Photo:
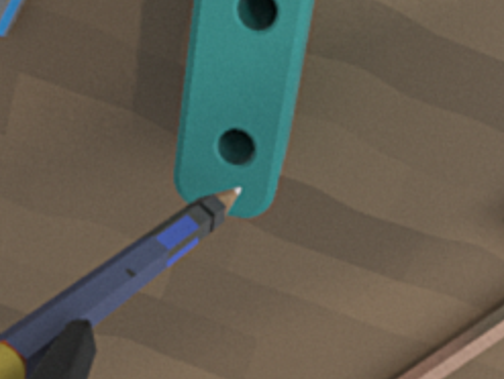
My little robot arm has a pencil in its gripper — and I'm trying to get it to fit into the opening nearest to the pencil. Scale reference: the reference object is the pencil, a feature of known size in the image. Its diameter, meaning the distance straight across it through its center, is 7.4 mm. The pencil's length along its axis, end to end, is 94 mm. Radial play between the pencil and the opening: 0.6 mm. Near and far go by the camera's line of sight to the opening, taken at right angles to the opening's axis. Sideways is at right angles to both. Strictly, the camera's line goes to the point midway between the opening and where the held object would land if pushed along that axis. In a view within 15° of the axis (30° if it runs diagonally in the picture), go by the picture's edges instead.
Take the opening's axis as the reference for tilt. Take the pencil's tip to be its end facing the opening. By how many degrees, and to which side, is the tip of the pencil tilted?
14° to the right
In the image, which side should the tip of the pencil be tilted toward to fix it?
Left
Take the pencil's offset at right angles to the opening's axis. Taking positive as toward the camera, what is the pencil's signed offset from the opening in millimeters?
-7.6 mm
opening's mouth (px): [235, 148]
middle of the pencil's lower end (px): [239, 188]
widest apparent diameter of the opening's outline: 38 px
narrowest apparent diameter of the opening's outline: 35 px
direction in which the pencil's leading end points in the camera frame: [0.24, -0.41, 0.88]
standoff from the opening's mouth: 2.9 mm
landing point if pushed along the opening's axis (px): [241, 184]
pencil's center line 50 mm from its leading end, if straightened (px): [203, 280]
